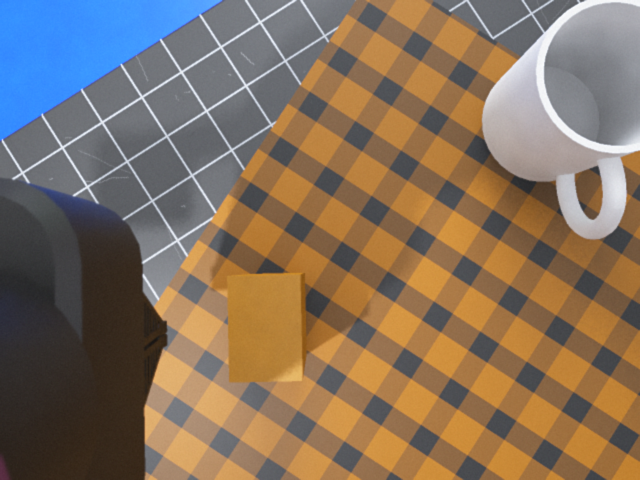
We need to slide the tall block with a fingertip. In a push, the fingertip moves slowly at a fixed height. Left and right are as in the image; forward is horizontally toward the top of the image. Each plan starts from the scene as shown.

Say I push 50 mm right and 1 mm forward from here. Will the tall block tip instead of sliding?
Yes

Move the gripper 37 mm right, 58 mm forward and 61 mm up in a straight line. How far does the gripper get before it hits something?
All the way
